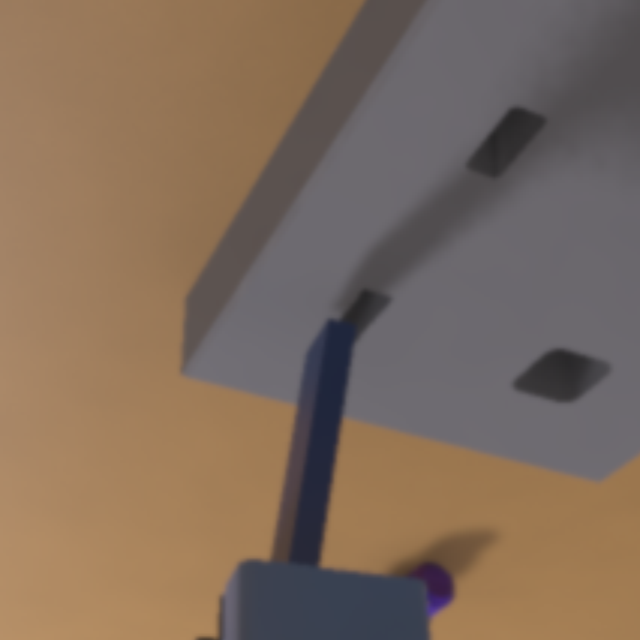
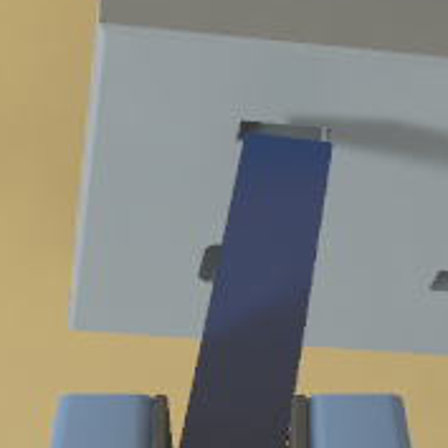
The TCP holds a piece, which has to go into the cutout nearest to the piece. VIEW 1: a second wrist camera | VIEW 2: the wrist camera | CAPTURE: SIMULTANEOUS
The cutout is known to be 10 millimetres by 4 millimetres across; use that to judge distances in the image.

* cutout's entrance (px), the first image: x=359, y=317
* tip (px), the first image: x=330, y=339
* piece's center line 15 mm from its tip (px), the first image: x=312, y=453
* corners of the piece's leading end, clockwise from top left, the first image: x=328, y=317, x=357, y=325, x=332, y=360, x=306, y=352
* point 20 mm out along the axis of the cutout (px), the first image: x=365, y=458
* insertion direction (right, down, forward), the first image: [0.00, -0.85, 0.52]
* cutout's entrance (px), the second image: x=282, y=135
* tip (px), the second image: x=288, y=147
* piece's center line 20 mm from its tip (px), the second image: x=261, y=297
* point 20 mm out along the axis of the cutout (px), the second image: x=286, y=291
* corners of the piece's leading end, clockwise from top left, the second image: x=245, y=131, x=332, y=142, x=330, y=163, x=244, y=152
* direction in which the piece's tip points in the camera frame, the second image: [0.16, -0.78, 0.61]
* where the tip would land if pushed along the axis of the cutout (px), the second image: x=287, y=115
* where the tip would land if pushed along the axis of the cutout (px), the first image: x=330, y=310
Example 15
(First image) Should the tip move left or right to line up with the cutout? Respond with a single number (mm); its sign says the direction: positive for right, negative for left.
3.6
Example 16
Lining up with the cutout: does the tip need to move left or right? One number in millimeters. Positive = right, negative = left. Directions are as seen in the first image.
3.6
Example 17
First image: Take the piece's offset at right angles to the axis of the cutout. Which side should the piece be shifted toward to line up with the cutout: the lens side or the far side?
the far side
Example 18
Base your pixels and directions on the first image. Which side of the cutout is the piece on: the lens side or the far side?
the lens side
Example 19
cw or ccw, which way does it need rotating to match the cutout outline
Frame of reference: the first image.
cw
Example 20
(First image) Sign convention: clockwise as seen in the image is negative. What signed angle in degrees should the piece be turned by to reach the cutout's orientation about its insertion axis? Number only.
-8.8
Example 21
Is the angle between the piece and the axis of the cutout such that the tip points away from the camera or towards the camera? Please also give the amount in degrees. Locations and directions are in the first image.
6.7° towards
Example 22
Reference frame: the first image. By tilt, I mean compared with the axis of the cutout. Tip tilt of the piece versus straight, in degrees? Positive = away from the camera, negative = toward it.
-6.7°
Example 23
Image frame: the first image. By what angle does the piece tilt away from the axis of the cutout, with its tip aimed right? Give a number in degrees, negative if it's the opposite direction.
9.3
